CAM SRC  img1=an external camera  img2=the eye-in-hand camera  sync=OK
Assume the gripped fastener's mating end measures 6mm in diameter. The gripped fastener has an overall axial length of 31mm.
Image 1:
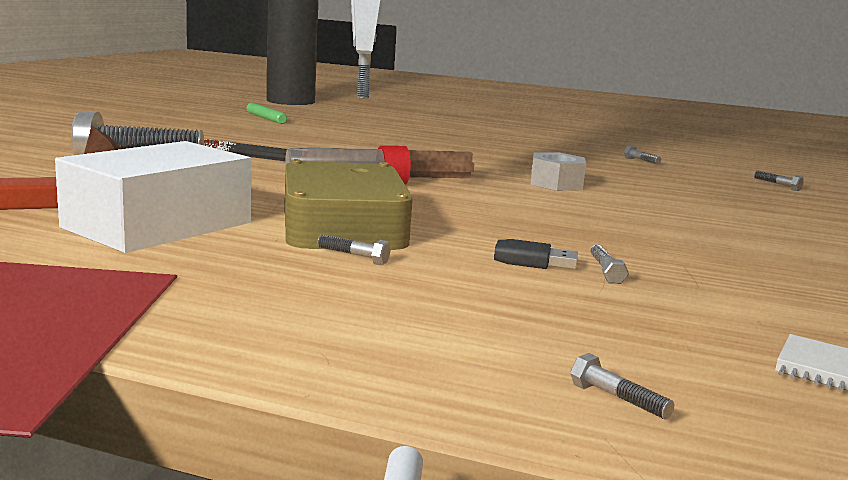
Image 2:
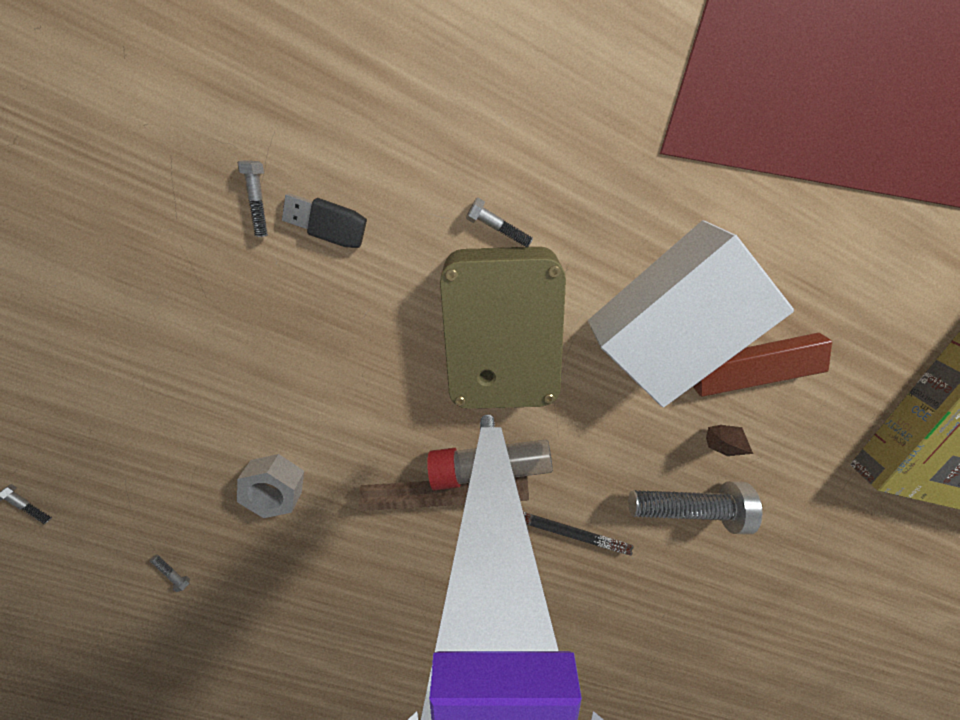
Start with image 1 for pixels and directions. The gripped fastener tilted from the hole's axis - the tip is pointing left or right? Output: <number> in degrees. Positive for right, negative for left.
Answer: 0
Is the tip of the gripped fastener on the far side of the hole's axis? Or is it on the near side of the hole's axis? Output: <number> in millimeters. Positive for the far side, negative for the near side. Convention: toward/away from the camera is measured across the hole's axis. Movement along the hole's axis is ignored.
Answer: -0.2
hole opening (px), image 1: (359, 170)
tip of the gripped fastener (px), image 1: (363, 97)
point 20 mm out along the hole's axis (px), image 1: (361, 130)
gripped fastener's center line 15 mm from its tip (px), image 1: (364, 66)
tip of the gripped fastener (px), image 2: (487, 420)
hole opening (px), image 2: (486, 377)
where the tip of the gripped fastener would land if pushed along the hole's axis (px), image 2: (486, 377)
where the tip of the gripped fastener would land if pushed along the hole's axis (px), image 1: (359, 170)
